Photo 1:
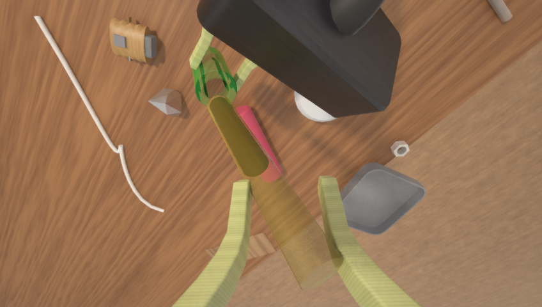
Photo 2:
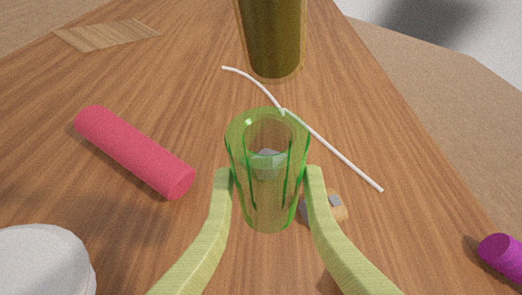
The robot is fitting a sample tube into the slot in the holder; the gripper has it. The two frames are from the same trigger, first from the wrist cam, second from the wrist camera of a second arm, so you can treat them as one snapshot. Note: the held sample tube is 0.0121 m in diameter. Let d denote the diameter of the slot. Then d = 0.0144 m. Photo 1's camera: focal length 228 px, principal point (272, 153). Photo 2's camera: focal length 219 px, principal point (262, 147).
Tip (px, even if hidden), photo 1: (218, 104)
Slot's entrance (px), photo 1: (216, 90)
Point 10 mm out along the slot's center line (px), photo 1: (219, 98)
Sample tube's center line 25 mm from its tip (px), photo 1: (232, 128)
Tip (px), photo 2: (275, 67)
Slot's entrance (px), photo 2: (267, 133)
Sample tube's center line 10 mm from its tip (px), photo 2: (271, 19)
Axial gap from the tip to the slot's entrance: 20.4 mm
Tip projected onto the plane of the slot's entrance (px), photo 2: (274, 133)
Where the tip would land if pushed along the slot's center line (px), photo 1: (214, 88)
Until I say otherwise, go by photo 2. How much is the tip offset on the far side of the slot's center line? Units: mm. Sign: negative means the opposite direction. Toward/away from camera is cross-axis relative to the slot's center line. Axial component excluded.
-0.1
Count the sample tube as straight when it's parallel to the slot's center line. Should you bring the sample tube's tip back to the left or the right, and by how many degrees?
The left, 5.2°
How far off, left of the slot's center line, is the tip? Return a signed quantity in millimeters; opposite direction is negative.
-2.0
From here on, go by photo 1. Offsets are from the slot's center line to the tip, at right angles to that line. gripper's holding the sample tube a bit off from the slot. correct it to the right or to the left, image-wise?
to the right
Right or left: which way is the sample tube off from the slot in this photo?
It's off to the left.
